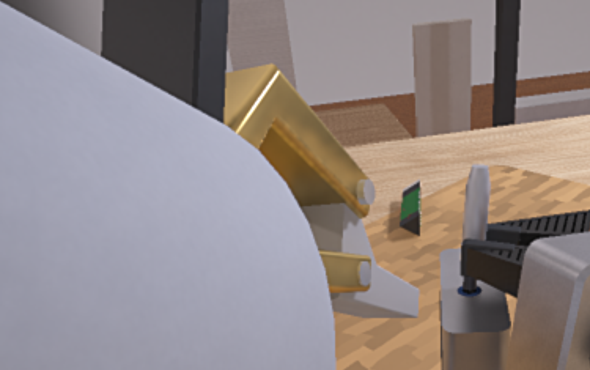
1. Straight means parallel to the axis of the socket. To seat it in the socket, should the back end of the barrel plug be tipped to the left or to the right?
left
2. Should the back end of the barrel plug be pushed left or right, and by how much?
Left, 4°
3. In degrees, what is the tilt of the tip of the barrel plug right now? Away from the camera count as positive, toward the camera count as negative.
-8°
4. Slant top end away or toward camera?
toward
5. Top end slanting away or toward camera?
away
